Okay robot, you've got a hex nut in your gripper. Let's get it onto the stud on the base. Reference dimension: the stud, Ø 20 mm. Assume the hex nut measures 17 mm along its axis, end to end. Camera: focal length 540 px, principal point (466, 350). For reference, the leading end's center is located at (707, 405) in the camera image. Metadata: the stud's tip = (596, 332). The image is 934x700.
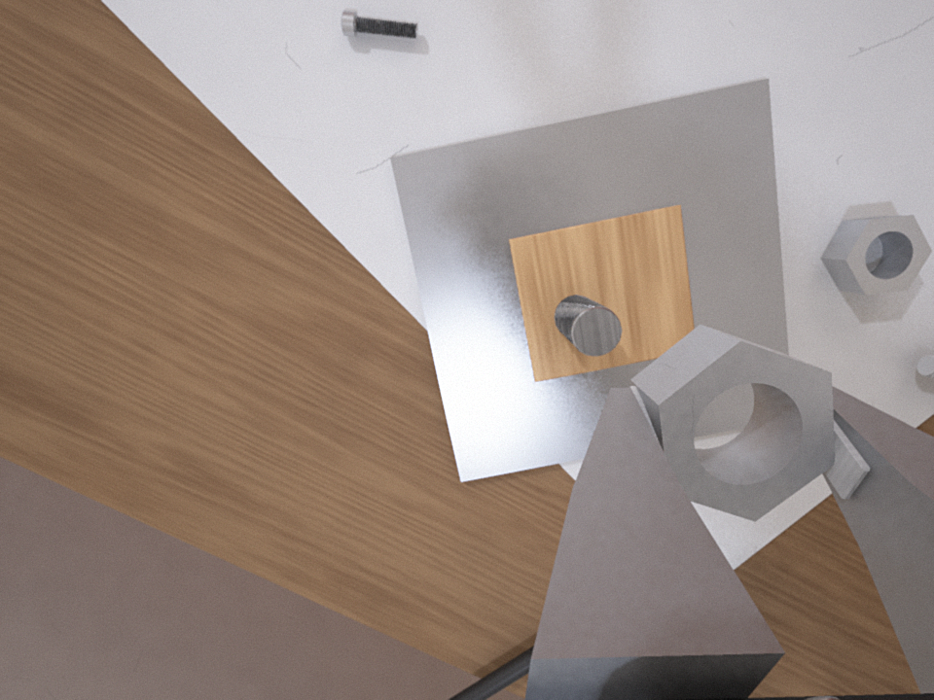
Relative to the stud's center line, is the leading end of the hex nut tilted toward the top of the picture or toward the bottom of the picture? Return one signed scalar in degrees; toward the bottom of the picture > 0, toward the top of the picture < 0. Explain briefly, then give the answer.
Leading end at (707, 405)
10 mm back along its center line: (730, 421)
If it were straight, that would be at (729, 421)
The difference has a component of 0.6 px toward the bottom of the picture
At about 4.75 px/mm, that's 0.6 / 4.75 = 0.1 mm
Its tail end leans asin(0.1 / 10) = 1° that way, so its leading end points toward the top of the picture
Answer: -1
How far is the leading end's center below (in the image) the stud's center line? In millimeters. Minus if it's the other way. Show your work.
Leading end at (707, 405), stud at (596, 332)
Gap along the axis ≈ 89.4 mm
Pushed straight on, it lands at (602, 331)
Its miss has a component of 0.6 px toward the top of the picture
Scale that way ≈ 2.59 px/mm
Offset = 0.6 / 2.59 = 0.2 mm
Answer: -0.2
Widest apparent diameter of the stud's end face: 48 px
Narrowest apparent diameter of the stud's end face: 45 px
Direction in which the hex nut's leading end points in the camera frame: [-0.02, -0.23, 0.97]
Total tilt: 1°
